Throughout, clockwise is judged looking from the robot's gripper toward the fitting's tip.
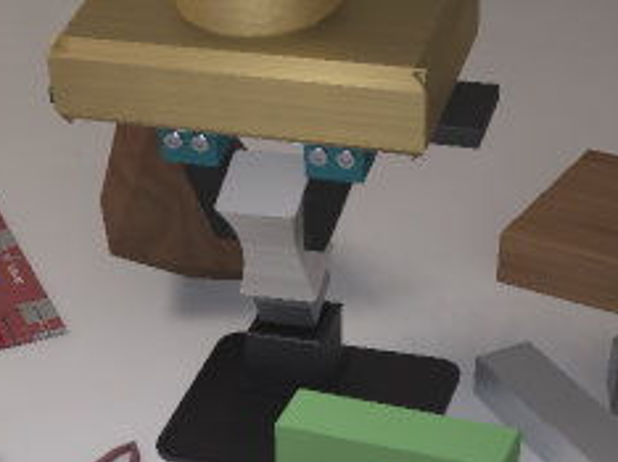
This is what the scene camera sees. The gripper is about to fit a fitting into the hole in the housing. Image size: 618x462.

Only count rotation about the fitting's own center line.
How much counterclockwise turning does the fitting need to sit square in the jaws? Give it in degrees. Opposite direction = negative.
0
